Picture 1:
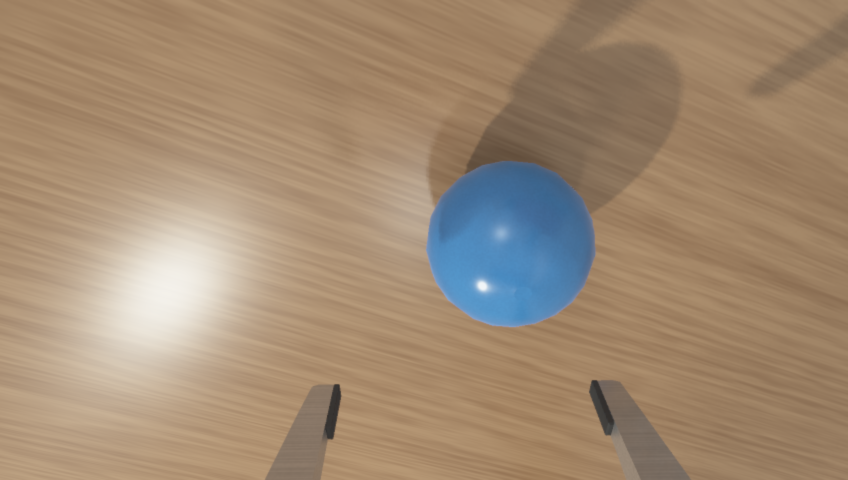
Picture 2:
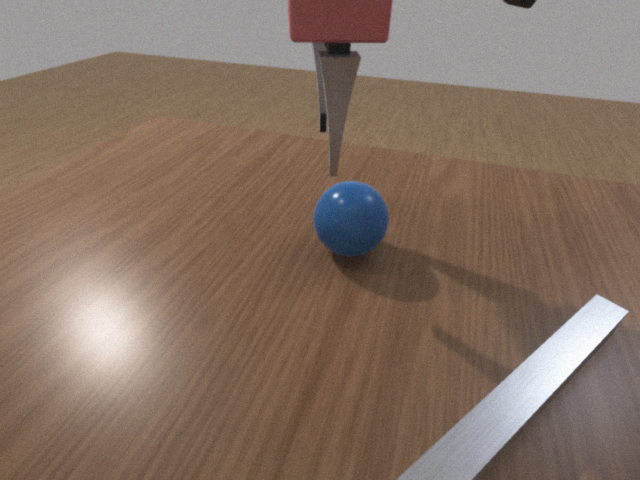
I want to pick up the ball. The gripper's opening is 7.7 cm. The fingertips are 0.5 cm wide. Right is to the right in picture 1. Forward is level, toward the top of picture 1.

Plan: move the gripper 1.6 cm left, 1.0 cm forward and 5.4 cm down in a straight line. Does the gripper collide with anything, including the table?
Yes.
